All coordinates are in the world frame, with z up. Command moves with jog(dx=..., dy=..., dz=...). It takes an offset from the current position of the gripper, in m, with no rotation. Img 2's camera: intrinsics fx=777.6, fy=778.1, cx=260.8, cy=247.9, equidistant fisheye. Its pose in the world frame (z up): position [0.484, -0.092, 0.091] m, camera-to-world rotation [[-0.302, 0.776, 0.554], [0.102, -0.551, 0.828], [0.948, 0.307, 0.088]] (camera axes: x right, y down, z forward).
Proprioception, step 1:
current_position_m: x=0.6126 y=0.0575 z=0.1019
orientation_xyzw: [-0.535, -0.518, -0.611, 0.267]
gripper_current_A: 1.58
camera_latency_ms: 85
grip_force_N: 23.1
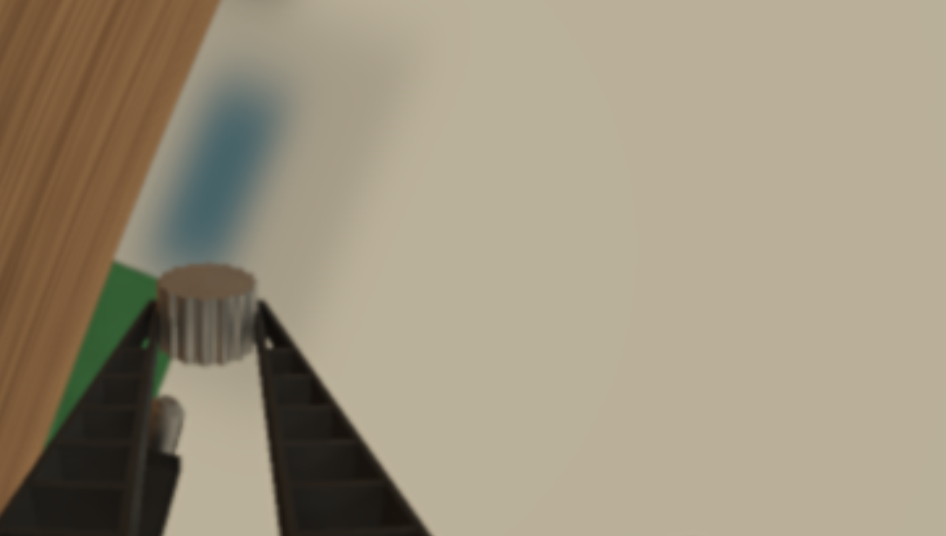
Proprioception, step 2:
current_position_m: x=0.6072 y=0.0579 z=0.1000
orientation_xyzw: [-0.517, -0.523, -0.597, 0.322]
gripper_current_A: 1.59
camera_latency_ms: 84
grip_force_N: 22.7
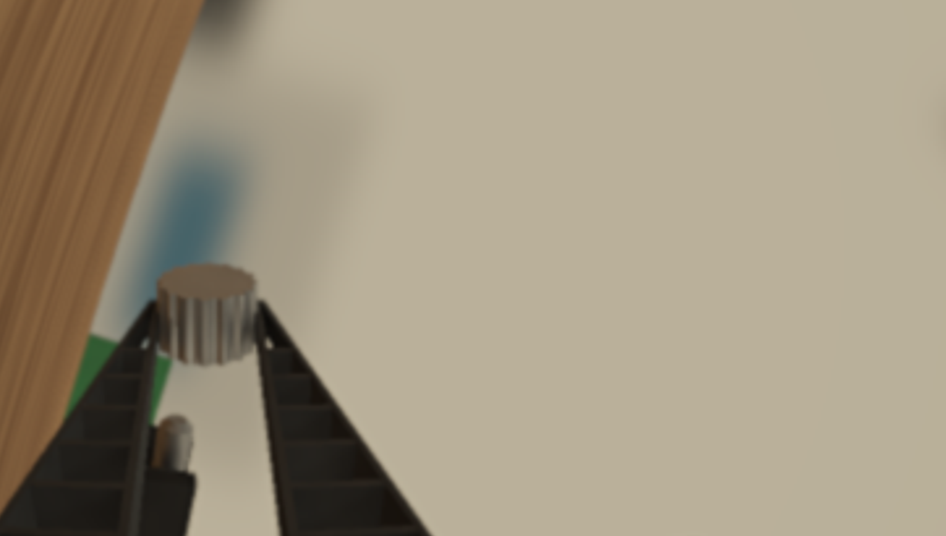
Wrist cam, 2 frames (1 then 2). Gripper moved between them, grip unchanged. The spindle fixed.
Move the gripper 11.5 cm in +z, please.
jog(dx=0.0000, dy=0.0000, dz=0.1150)
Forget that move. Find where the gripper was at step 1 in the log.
x=0.6126 y=0.0575 z=0.1019
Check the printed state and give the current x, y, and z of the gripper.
x=0.6072 y=0.0579 z=0.1000
